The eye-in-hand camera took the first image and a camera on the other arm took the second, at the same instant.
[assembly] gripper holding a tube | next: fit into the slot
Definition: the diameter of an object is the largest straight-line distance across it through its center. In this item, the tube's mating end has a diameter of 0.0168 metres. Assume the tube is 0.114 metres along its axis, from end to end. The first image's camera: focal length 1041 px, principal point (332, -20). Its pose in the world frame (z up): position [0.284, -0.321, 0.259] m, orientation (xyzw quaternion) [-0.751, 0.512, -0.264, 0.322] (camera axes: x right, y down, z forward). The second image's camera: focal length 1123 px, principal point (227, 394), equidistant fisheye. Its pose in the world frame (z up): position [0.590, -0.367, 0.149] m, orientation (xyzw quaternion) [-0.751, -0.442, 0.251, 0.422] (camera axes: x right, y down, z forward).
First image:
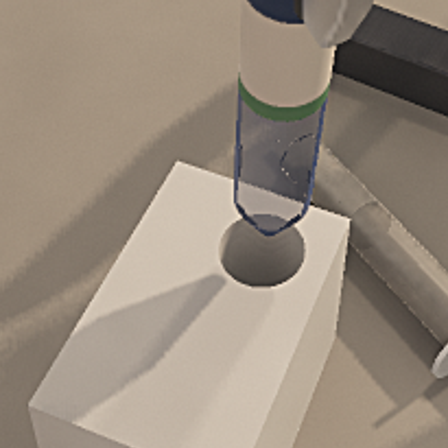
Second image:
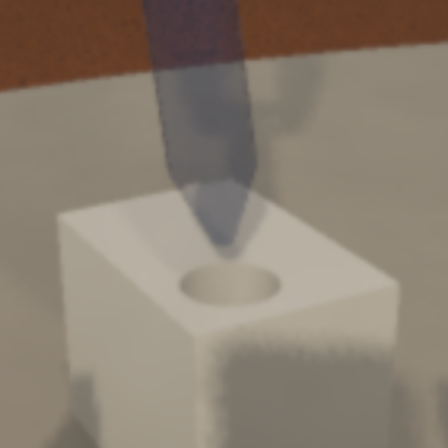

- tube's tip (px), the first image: (269, 228)
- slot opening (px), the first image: (262, 249)
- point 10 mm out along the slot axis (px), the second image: (229, 237)

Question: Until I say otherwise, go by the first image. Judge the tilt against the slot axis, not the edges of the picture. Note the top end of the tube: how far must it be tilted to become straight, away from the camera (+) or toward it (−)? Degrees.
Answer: 8°

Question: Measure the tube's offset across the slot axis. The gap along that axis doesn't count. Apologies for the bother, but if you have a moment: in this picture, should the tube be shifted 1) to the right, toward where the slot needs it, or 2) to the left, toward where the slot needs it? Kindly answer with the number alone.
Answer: 2
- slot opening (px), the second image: (230, 283)
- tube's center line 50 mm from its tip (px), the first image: (281, 102)
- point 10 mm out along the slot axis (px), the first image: (263, 223)
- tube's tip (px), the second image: (223, 243)
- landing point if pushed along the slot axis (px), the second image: (223, 285)
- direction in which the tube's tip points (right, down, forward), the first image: [-0.09, 0.65, 0.75]
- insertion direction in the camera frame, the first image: [-0.07, 0.75, 0.65]
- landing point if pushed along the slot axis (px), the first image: (268, 251)

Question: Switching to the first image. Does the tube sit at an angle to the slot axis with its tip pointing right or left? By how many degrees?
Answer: left, 1 degree
